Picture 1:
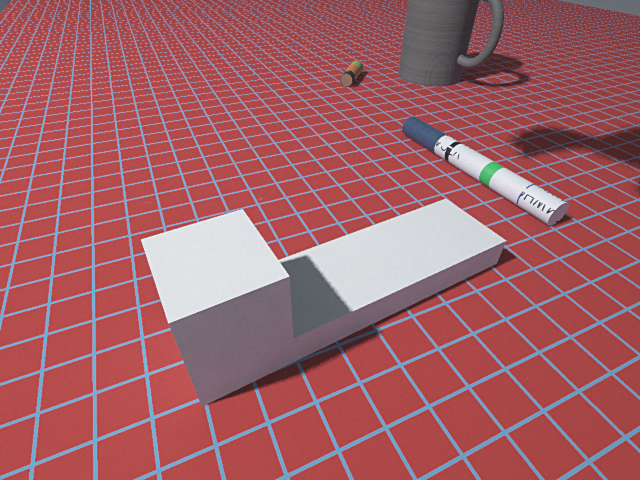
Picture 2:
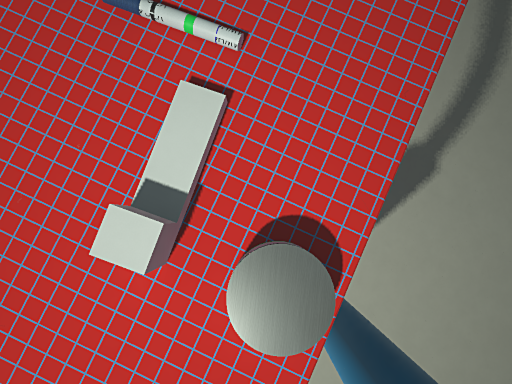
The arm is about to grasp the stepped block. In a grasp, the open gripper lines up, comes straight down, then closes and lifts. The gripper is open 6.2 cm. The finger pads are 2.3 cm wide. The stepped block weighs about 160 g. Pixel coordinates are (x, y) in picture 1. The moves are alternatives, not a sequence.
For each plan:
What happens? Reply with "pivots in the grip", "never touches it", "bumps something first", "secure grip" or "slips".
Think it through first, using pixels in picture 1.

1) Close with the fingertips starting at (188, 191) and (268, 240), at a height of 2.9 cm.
Way in: a finger hits the stepped block at (244, 212).
Answer: bumps something first

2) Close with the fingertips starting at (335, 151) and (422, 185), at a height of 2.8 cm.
Way in: clear.
Between the pads: nothing. They close 8.8 cm to the side of it.
Answer: never touches it
